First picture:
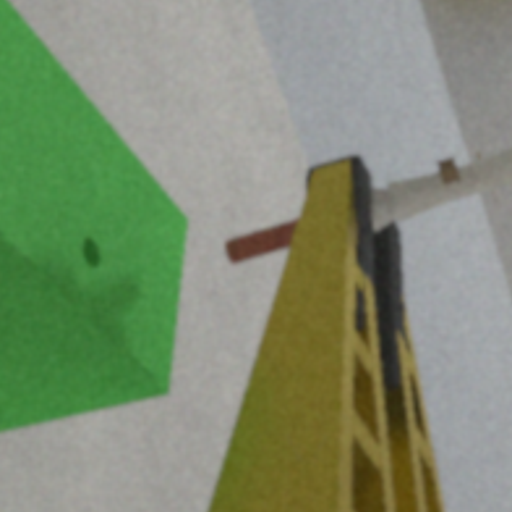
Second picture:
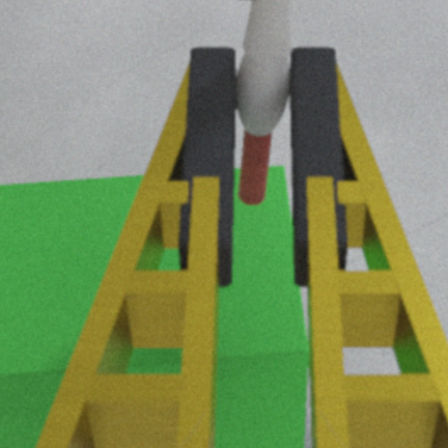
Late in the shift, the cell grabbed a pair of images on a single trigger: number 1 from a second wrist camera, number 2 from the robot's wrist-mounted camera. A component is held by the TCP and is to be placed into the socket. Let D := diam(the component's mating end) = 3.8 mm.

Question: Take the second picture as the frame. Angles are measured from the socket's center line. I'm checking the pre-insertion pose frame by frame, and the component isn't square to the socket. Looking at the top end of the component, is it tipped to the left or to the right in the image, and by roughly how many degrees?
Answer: To the right, about 5°

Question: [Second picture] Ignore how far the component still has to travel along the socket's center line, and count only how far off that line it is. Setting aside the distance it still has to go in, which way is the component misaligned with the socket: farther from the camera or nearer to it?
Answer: Farther

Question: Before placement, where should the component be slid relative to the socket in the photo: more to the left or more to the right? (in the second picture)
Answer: It should be slid more to the left.

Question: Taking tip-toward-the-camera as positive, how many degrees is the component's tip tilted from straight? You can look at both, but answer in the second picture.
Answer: 7 degrees
